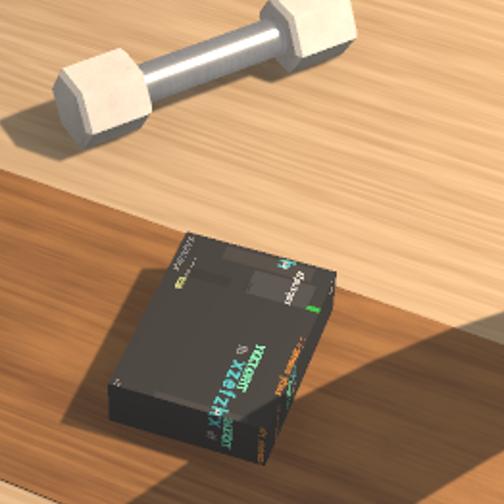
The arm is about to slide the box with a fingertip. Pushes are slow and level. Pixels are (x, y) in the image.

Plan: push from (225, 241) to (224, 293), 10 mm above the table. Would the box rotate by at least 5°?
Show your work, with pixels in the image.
In the image, it goes mostly down.
The center of mass is at (224, 344). Projected to the push's height, it's at (224, 351).
The push's line passes through the center of mass.
Pushing down, through the center of mass, slides it with almost no turn.
Answer: No
